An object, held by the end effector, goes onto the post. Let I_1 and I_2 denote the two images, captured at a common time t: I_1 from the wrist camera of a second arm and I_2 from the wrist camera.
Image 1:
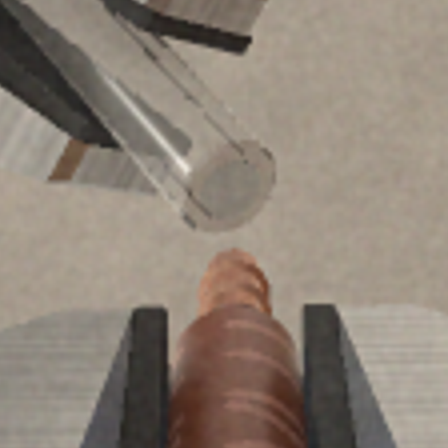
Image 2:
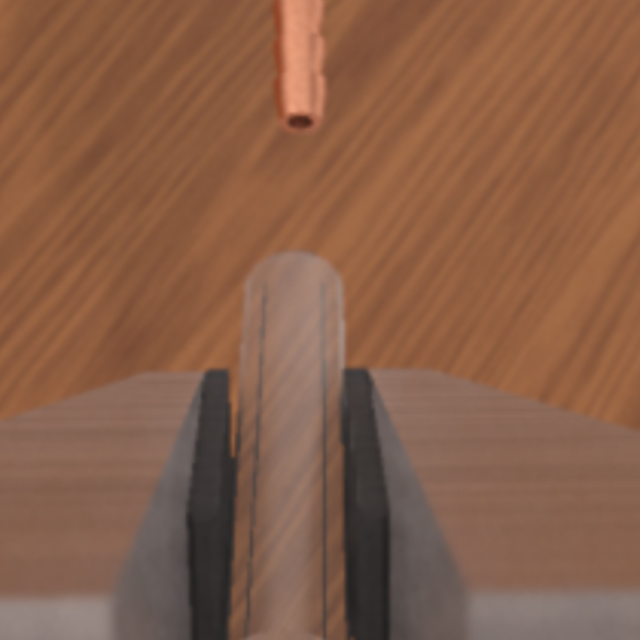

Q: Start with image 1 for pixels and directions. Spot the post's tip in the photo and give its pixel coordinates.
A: (233, 274)

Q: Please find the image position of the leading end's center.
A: (230, 190)

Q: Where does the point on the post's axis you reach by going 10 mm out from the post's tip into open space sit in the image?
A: (233, 230)

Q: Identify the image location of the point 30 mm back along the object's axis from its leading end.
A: (71, 11)

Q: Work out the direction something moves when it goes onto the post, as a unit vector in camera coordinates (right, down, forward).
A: [-0.01, 0.34, -0.94]

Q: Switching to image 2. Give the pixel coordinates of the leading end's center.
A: (294, 290)

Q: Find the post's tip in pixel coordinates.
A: (300, 122)

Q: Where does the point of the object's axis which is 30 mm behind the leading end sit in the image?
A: (288, 532)

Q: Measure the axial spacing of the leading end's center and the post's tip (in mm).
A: 16.7 mm

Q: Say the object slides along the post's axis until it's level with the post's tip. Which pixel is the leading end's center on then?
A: (291, 118)

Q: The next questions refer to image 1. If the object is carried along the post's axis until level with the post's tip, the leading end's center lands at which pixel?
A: (231, 260)

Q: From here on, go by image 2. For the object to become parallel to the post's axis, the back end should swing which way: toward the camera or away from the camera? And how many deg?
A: away, 32 degrees

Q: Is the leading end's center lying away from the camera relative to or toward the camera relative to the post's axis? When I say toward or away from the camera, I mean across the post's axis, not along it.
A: toward

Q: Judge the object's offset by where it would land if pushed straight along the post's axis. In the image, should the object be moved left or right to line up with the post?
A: Right

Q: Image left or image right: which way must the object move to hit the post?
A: Image right

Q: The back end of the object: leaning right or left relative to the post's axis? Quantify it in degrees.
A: left, 1 degree
